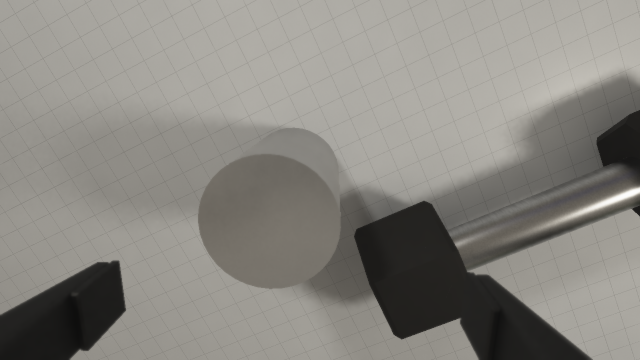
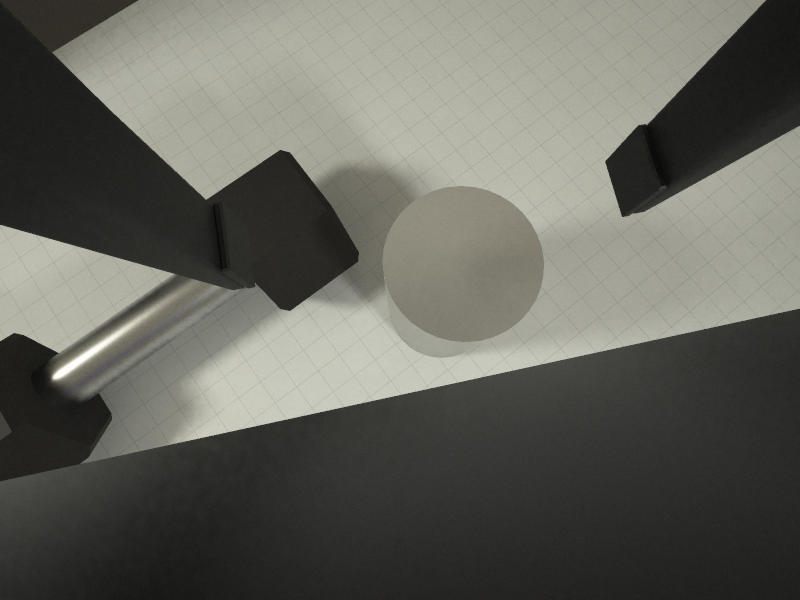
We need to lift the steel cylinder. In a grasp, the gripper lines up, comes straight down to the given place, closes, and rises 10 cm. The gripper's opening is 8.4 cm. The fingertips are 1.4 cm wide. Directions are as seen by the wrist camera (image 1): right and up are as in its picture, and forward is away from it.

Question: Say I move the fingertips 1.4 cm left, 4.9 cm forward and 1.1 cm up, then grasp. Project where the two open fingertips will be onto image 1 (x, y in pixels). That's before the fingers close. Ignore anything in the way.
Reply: (155, 220) and (374, 226)

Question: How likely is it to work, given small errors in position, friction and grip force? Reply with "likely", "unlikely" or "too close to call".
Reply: too close to call
